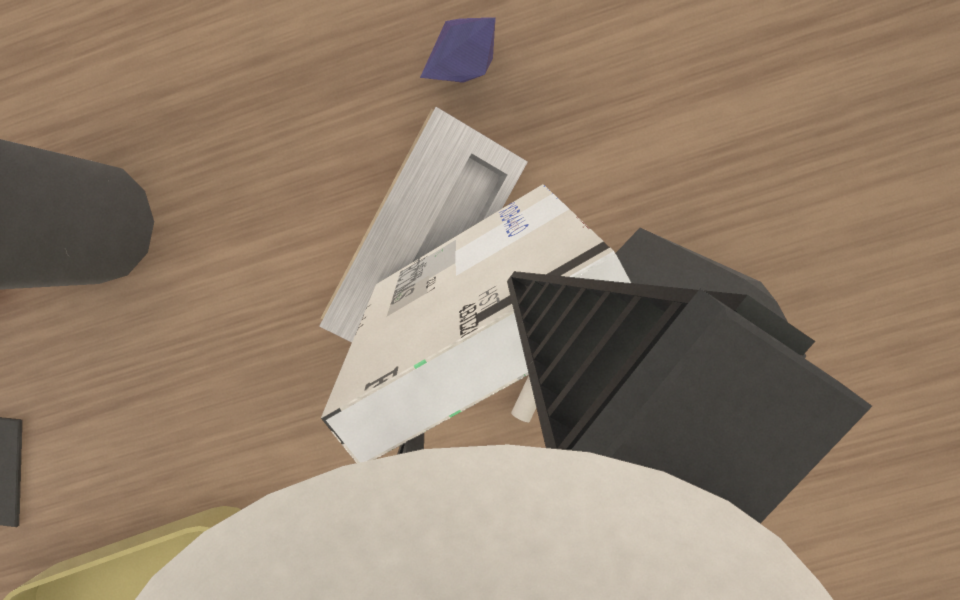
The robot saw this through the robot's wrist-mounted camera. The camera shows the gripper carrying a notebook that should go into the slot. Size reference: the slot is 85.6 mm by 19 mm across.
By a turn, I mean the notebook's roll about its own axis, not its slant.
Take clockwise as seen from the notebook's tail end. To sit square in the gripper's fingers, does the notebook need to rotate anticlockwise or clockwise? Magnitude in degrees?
26 deg anticlockwise
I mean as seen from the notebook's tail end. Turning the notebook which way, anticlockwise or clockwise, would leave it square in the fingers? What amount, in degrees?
26 deg anticlockwise
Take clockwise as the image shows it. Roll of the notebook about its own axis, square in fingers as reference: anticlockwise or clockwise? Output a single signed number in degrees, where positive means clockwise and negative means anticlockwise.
+26
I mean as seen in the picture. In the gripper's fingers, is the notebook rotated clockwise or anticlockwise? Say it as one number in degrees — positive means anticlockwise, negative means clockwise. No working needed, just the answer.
-26
